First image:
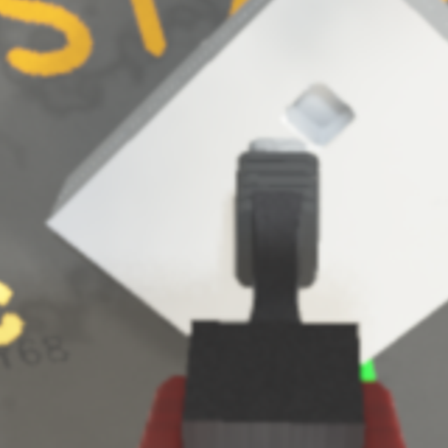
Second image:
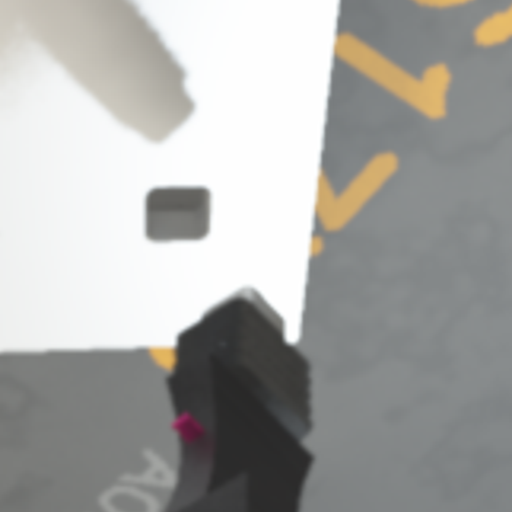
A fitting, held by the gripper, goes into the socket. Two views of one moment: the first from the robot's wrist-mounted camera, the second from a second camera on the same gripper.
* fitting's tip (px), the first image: (278, 159)
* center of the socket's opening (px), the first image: (319, 116)
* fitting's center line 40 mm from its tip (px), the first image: (273, 391)
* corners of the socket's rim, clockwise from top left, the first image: (278, 115), (318, 79), (359, 116), (319, 152)
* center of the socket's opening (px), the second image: (178, 214)
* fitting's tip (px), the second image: (243, 314)
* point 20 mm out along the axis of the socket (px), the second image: (197, 321)
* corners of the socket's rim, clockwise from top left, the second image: (146, 187), (213, 185), (209, 241), (144, 242)
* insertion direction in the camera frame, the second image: [-0.13, -0.68, 0.72]
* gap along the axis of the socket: 19.1 mm
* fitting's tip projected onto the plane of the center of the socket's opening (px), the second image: (222, 213)
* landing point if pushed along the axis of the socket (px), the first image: (291, 92)
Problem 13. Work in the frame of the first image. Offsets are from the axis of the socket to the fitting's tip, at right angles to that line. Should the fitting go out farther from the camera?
Yes
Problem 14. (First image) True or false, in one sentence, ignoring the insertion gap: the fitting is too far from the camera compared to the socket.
False, it is not too far from the camera.
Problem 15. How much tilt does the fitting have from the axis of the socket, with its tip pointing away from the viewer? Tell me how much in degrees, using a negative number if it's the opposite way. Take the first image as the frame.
-7
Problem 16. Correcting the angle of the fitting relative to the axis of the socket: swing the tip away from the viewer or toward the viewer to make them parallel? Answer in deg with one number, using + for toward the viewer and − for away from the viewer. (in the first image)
-7
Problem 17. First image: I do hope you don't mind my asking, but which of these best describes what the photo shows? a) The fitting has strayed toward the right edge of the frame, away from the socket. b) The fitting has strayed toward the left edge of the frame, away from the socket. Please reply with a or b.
b
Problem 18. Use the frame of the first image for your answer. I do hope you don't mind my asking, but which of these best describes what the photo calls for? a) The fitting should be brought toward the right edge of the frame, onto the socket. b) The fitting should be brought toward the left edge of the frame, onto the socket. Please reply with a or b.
a
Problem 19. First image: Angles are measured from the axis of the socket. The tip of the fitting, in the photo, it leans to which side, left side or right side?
left
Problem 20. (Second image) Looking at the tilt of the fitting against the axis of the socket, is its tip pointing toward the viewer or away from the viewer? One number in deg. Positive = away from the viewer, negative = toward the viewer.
4
